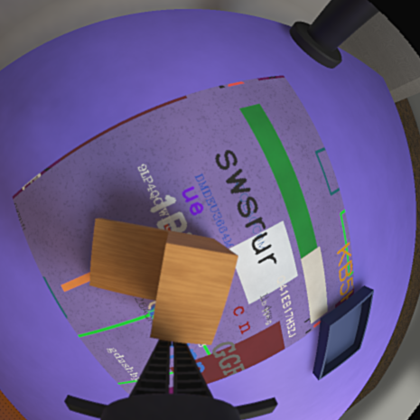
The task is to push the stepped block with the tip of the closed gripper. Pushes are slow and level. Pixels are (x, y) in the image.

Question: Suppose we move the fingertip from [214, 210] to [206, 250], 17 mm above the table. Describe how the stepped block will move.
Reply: It slides, and turns clockwise by about 10° (seen from above).
